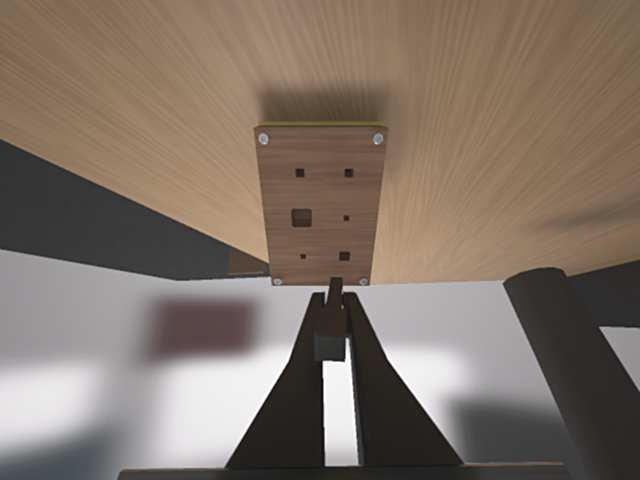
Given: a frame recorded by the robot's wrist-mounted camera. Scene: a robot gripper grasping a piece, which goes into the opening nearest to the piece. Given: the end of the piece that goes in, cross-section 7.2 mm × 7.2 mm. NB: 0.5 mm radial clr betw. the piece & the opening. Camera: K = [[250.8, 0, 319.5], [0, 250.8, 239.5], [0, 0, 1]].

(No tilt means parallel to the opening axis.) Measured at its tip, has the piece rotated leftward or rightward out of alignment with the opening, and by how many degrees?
Rightward, 3°
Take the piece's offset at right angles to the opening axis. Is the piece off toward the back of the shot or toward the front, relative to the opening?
Toward the front
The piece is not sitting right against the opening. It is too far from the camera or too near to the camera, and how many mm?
Too near to the camera, by 6 mm.
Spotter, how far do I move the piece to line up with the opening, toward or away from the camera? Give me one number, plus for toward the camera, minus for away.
-6 mm
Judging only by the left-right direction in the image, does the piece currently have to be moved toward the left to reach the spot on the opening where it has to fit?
No
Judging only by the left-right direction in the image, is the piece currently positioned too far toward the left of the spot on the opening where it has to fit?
Yes
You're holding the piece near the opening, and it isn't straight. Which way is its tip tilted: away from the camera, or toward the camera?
away
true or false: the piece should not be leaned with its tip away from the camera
true
